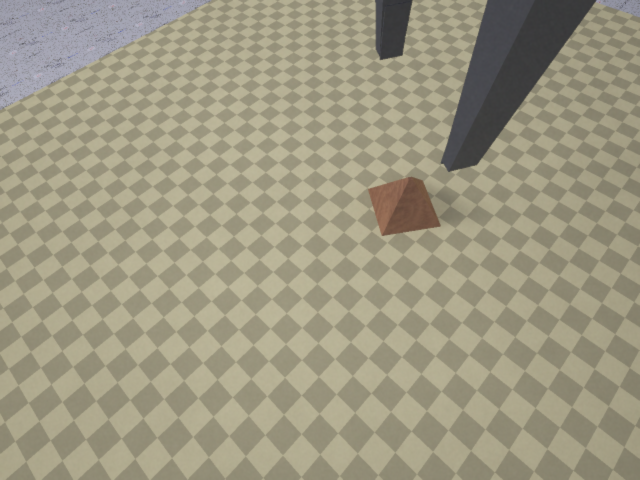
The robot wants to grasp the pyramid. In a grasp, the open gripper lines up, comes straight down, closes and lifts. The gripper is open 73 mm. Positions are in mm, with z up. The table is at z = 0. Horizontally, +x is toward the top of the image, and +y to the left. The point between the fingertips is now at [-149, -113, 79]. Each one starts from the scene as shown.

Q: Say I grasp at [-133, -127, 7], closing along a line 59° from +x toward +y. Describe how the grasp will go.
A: It slips out of the fingers as they lift.

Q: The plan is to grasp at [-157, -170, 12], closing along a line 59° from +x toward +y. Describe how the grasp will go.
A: The fingers miss it, and close on air.
